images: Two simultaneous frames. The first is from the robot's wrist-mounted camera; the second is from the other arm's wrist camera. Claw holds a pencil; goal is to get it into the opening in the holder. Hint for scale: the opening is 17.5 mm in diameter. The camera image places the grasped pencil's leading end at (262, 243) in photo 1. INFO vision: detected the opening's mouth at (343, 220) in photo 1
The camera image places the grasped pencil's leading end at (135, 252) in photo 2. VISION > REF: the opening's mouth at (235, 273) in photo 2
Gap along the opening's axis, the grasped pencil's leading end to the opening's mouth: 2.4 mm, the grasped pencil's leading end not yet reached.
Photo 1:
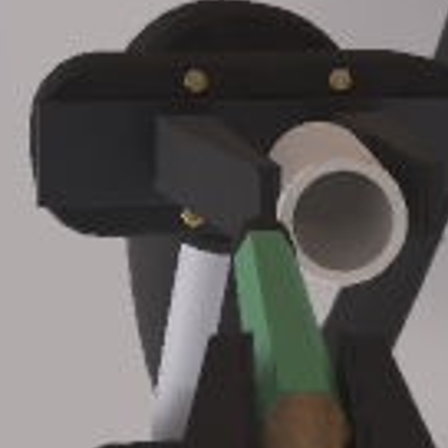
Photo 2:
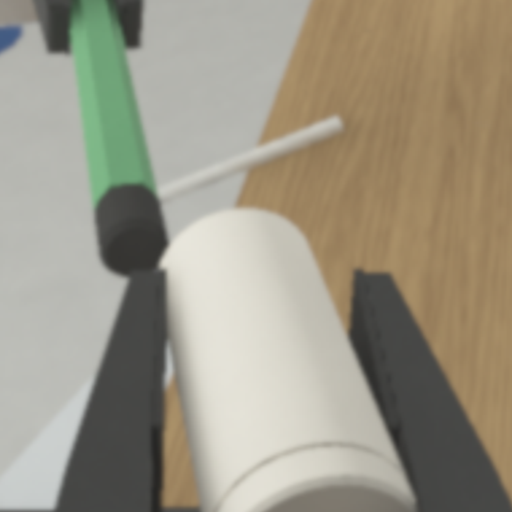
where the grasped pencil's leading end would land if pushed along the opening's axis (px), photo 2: (136, 262)
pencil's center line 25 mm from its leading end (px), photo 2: (118, 159)
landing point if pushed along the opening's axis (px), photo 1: (261, 240)
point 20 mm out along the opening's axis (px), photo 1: (356, 246)
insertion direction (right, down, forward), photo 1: [-0.06, -0.03, 1.00]
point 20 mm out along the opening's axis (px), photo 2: (211, 195)
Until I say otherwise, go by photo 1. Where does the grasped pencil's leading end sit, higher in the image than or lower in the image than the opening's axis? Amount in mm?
3.3 mm lower
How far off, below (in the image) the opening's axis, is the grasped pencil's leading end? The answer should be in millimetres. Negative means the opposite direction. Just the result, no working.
3.3
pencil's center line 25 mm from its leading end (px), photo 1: (269, 279)
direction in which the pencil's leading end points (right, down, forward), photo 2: [0.17, 0.37, -0.91]
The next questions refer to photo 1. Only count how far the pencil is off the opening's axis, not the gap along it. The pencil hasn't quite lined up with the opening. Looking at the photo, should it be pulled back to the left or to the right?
It should be pulled back to the right.
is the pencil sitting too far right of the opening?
no
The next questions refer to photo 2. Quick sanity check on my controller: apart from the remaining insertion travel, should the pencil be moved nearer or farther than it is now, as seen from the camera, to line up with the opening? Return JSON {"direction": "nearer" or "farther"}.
{"direction": "farther"}
